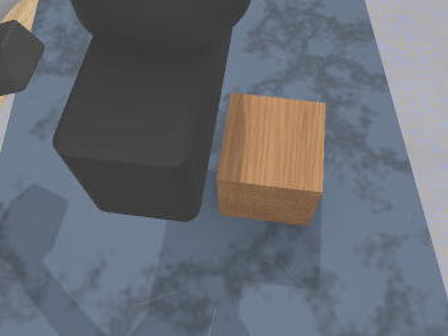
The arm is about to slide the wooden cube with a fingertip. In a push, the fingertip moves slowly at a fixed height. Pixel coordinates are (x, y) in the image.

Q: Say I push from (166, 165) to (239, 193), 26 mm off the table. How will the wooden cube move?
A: It slides, and turns counterclockwise by about 10° (seen from above).

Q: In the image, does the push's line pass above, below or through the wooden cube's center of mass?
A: Below it

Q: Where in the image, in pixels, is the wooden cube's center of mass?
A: (270, 161)

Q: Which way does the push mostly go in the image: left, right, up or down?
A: right
